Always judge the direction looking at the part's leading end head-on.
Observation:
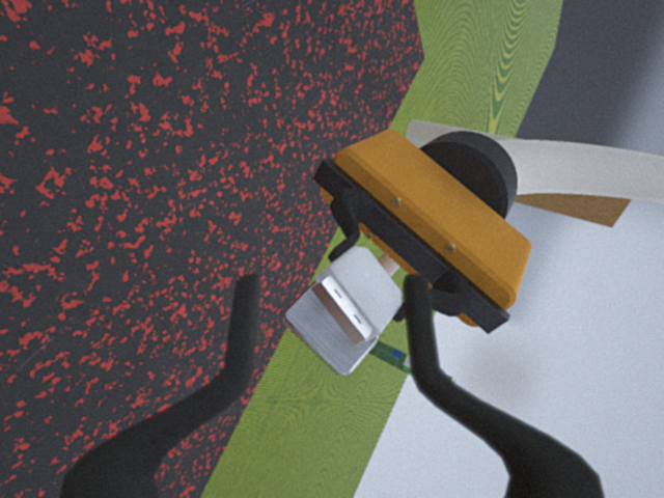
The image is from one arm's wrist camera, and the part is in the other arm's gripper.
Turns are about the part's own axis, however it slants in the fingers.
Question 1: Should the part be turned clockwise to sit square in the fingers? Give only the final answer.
No
